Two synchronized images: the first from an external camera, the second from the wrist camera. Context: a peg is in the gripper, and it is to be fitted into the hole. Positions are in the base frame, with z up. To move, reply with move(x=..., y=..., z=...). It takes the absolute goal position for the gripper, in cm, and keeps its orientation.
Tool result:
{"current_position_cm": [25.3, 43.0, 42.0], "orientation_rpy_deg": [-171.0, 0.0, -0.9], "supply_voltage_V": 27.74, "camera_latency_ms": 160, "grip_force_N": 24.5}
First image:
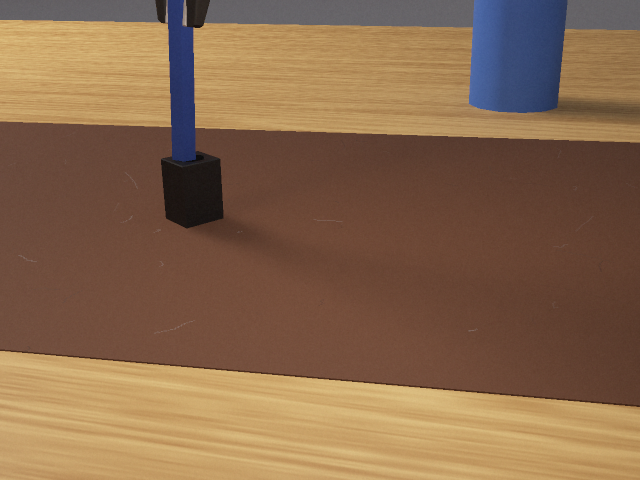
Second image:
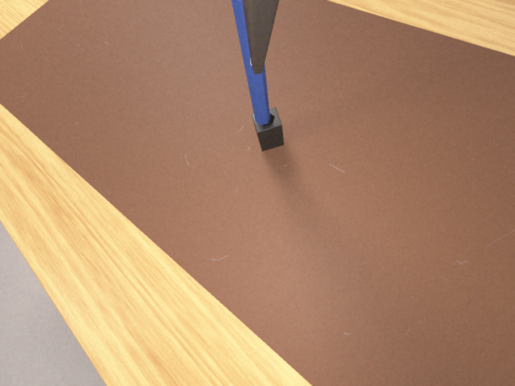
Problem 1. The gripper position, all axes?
[25.3, 43.0, 42.0]
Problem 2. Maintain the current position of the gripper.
move(x=25.3, y=43.0, z=42.0)
